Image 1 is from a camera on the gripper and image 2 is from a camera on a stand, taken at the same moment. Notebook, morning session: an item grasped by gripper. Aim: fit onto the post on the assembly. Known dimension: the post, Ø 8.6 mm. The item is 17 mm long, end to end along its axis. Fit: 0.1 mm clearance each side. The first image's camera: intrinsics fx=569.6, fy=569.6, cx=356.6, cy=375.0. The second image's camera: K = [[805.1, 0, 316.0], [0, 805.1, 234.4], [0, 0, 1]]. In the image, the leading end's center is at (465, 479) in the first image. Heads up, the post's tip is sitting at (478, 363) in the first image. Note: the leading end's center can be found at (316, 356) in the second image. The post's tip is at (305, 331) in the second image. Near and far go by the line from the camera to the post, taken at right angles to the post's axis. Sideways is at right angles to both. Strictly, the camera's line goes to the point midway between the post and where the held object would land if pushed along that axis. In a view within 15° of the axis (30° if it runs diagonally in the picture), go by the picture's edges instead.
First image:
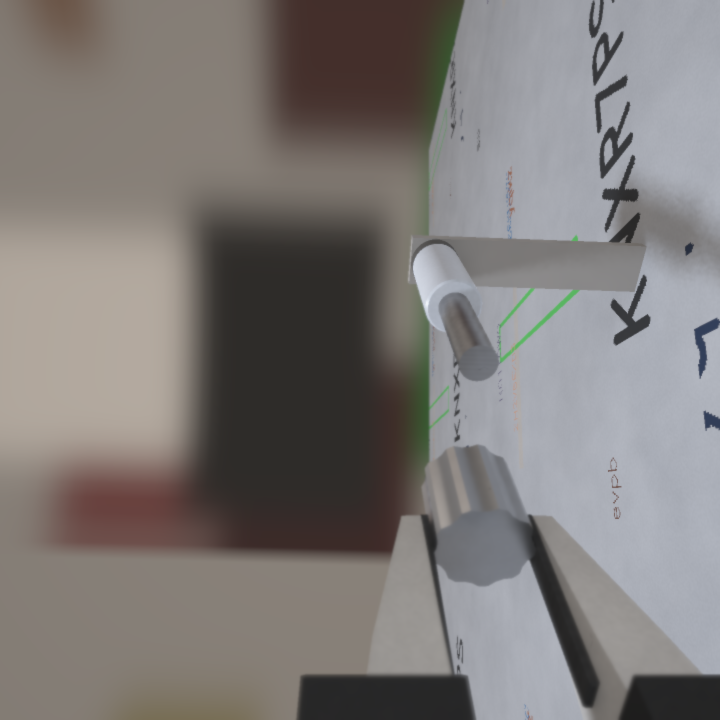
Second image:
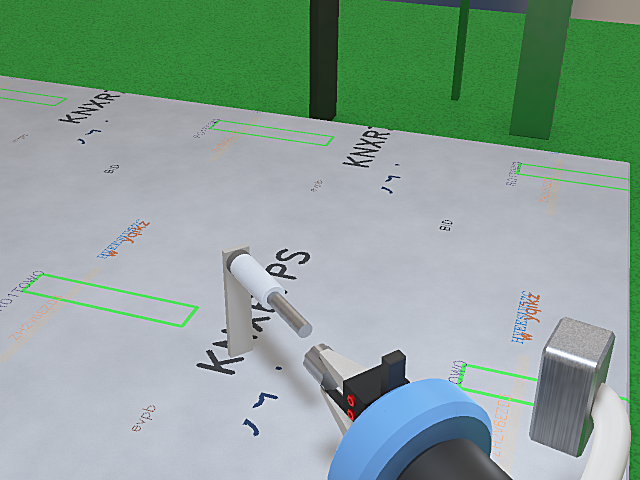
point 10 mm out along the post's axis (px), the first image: (488, 385)
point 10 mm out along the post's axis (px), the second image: (315, 341)
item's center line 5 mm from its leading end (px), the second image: (321, 362)
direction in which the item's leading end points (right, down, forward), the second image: [-0.52, -0.44, 0.73]
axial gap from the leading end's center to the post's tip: 28 mm
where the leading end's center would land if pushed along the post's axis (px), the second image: (288, 327)
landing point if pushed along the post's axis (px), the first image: (444, 403)

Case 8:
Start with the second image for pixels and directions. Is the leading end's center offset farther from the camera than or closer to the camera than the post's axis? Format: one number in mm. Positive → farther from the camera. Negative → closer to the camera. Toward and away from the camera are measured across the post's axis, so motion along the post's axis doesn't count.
-11

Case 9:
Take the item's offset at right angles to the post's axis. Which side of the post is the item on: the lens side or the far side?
the lens side

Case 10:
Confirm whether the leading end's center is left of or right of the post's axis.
left

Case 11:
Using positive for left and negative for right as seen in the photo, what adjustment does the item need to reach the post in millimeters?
-5 mm
